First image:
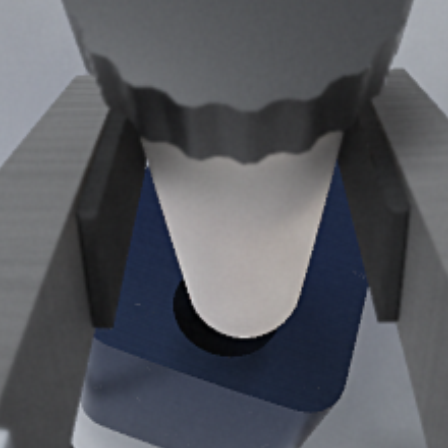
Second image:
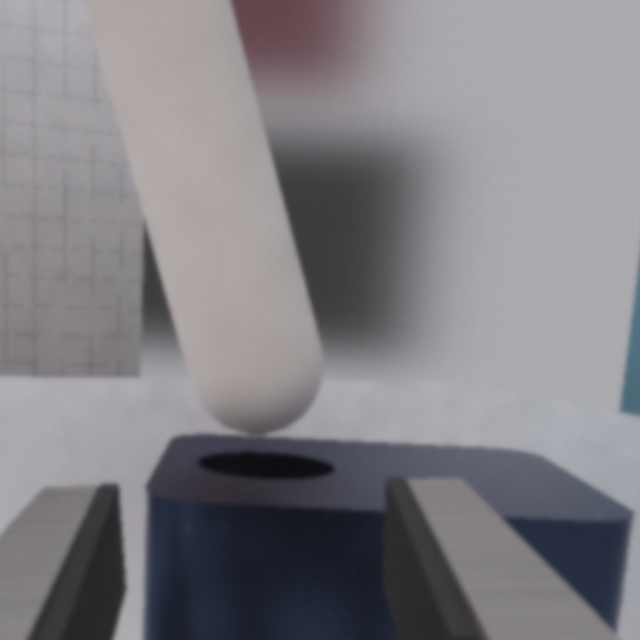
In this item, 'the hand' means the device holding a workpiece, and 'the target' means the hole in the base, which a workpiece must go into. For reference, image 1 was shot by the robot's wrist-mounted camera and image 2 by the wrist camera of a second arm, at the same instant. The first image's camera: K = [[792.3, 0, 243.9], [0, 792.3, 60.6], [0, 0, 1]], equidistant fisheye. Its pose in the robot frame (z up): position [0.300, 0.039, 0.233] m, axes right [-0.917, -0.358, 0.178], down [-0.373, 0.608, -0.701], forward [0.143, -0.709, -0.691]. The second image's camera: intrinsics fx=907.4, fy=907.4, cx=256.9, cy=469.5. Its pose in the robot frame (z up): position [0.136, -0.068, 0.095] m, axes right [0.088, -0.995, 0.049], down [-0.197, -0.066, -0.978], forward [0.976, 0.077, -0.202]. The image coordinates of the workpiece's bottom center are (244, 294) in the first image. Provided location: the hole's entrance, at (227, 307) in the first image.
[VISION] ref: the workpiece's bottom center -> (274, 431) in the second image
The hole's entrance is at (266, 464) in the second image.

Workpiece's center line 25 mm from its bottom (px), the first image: (244, 268)
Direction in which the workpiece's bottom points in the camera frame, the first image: [0.01, 0.49, 0.87]
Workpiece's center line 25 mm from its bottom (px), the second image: (238, 301)
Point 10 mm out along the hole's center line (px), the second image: (268, 413)
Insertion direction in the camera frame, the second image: [-0.05, 0.98, 0.20]
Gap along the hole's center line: 7 mm
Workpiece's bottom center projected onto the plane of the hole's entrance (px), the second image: (272, 467)
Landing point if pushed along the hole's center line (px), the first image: (239, 307)
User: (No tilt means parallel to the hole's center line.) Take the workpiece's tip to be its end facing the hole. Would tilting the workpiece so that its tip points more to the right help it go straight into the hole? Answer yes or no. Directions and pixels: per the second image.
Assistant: no
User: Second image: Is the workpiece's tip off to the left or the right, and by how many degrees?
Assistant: The right, 18°
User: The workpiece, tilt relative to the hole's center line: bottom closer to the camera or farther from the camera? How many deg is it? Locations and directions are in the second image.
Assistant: 5° closer
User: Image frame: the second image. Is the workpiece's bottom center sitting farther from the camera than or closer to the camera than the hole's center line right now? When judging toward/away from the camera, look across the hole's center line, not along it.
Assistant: Closer
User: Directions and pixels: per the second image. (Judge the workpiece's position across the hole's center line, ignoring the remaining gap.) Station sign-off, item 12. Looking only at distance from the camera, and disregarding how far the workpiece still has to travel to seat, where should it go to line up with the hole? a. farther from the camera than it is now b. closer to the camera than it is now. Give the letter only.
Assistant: a
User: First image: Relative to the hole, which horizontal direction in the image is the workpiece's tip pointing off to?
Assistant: Right
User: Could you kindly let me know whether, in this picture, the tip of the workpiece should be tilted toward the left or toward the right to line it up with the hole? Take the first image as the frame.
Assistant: The tip should be tilted toward the left.
